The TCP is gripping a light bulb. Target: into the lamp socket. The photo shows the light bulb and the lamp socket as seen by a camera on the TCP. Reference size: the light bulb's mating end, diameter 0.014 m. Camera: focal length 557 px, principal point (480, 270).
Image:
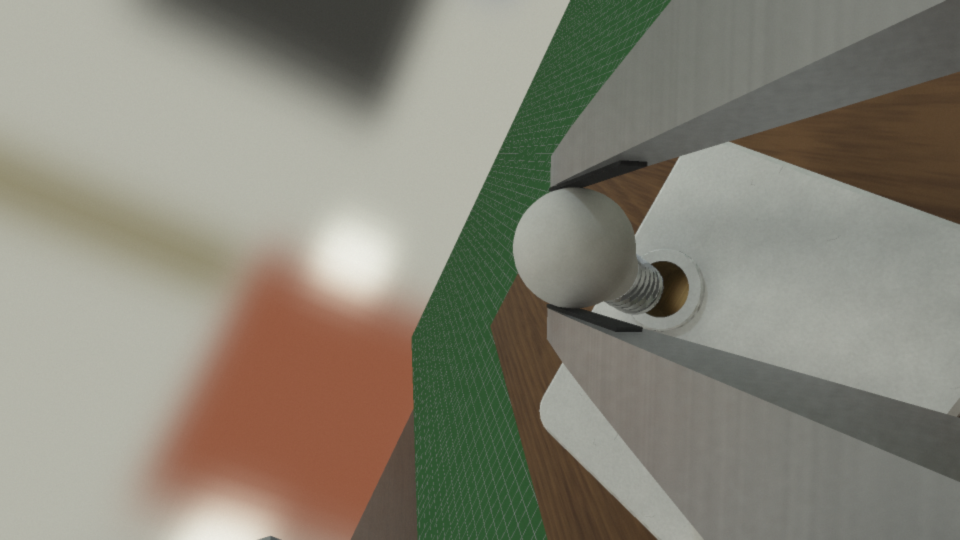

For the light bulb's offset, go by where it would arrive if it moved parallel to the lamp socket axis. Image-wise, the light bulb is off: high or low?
Low

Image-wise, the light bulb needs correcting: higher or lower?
Higher

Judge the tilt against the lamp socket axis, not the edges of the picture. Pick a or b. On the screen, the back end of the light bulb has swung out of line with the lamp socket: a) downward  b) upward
b

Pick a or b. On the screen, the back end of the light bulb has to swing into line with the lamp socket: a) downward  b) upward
a

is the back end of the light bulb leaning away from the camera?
yes

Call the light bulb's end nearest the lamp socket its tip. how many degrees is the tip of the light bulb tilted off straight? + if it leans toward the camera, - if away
+3°

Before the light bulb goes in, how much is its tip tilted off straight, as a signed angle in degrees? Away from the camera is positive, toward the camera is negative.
-3°
